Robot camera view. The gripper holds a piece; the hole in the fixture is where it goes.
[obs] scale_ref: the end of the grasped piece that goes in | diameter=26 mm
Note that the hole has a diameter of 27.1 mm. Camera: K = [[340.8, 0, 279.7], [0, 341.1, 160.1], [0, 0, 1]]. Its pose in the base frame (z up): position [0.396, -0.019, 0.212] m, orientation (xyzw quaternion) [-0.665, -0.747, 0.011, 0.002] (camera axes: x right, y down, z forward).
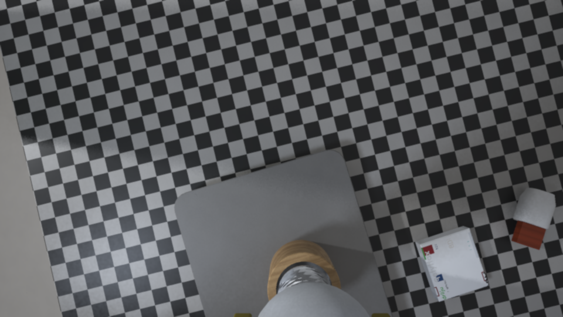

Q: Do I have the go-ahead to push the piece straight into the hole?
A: Yes. It's lined up and straight, so guide it straight in.
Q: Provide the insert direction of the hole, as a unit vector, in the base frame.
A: [0.00, 0.00, -1.00]
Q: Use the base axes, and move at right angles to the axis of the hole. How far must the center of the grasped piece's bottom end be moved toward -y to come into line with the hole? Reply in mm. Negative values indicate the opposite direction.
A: 0.0
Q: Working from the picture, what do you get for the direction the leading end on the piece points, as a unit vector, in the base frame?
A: [0.00, 0.00, -1.00]
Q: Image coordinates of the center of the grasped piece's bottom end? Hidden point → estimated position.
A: [304, 291]
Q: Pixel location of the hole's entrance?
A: [304, 289]
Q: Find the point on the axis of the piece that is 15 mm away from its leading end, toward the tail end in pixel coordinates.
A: [306, 304]
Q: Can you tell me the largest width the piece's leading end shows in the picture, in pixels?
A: 50 px
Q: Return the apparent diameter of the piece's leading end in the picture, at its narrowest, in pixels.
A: 49 px
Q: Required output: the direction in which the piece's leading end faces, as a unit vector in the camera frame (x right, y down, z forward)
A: [0.01, 0.02, 1.00]
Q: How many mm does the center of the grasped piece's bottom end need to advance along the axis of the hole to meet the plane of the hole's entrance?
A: 2.2 mm
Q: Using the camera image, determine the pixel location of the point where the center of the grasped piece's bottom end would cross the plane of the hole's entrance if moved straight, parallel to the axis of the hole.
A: [304, 289]
